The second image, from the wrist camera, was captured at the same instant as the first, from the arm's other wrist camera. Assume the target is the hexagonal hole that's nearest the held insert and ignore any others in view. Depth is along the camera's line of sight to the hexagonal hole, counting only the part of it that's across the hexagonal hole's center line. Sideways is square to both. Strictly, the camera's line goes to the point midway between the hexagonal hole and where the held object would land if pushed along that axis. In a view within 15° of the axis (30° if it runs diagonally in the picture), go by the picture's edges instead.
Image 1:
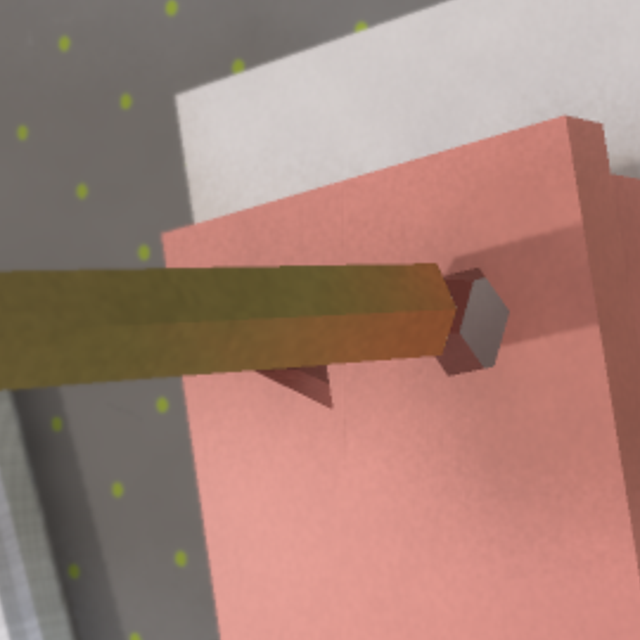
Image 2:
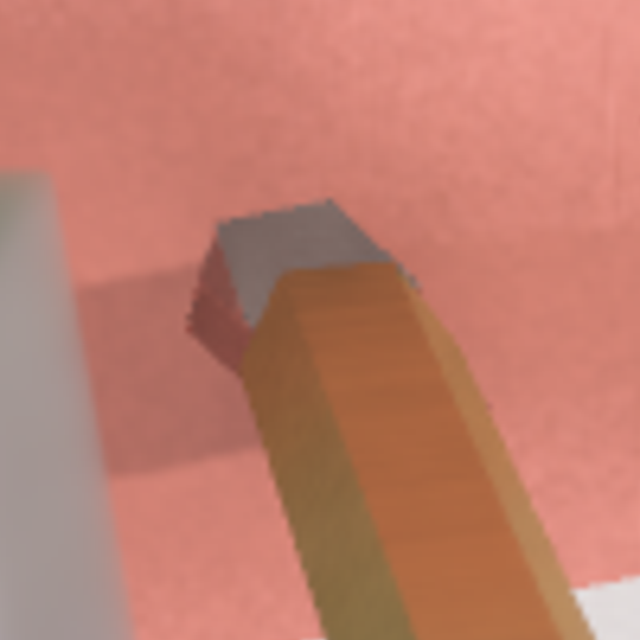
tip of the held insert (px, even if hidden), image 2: [347, 352]

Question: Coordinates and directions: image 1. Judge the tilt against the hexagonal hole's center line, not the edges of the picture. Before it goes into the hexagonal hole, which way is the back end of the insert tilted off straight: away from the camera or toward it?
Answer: The back end is tilted 12.3° away from the camera.

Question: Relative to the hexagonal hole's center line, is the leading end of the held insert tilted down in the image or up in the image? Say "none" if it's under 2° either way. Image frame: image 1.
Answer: up

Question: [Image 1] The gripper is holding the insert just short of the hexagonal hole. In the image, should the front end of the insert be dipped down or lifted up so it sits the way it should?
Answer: down
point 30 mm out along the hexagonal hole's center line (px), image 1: [163, 320]
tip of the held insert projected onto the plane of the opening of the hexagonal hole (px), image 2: [353, 330]

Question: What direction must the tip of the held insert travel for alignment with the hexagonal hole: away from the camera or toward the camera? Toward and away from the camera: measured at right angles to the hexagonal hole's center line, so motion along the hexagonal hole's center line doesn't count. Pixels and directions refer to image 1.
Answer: toward

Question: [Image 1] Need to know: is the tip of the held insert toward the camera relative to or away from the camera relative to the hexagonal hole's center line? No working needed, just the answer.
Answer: away
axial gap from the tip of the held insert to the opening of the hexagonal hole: 2.3 mm
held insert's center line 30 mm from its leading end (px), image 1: [52, 327]
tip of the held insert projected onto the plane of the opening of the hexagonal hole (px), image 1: [445, 309]
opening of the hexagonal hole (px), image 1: [463, 322]
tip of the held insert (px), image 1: [427, 309]
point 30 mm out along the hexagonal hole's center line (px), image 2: [215, 632]
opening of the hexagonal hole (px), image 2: [303, 307]

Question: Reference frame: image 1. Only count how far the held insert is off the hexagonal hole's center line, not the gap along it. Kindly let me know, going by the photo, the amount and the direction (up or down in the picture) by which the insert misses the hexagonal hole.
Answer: Up, 1.0 mm
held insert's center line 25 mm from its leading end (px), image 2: [437, 579]

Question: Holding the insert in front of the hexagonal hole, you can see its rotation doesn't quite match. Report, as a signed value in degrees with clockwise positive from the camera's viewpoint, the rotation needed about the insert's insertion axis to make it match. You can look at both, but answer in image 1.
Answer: -10.0 degrees

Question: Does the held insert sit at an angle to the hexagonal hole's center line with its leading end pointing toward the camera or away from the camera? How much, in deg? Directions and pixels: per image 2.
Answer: away, 6.9°
